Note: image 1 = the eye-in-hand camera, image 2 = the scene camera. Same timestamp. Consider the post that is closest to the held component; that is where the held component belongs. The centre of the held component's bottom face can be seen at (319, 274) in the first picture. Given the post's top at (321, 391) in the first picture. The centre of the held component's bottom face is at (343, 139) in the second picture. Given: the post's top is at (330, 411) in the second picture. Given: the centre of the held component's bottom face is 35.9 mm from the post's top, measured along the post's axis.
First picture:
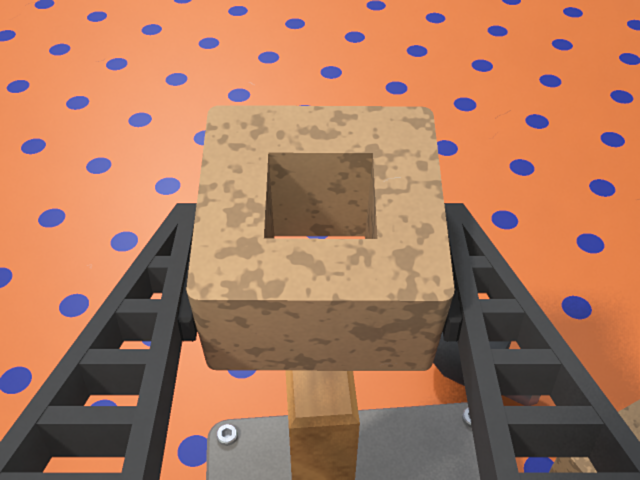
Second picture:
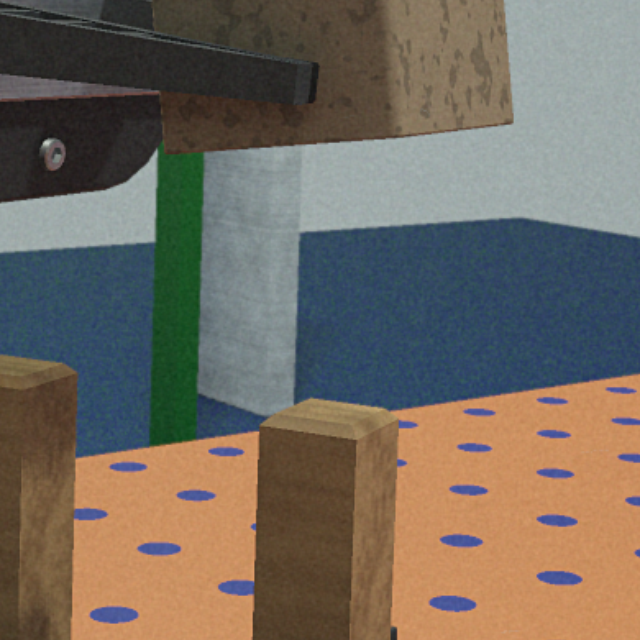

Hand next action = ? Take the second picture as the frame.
Swing the held component's top 7° right and 3° toward the camera, pivoting on its lower end. Turn it 5° counterclockwise, as seen from its top. Then slide it straight on.
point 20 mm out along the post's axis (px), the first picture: (322, 332)
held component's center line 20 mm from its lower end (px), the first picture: (320, 199)
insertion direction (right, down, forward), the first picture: [0.00, 0.67, 0.74]
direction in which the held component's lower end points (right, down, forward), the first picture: [-0.01, 0.57, 0.82]
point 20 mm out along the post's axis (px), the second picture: (335, 260)
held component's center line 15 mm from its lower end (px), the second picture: (333, 24)
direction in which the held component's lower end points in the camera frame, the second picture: [0.08, 1.00, 0.02]
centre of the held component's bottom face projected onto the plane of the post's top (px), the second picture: (333, 410)
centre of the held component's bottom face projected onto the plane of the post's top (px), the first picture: (319, 390)
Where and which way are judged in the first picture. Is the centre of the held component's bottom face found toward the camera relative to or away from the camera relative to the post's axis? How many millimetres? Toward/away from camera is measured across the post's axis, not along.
away, 0.2 mm
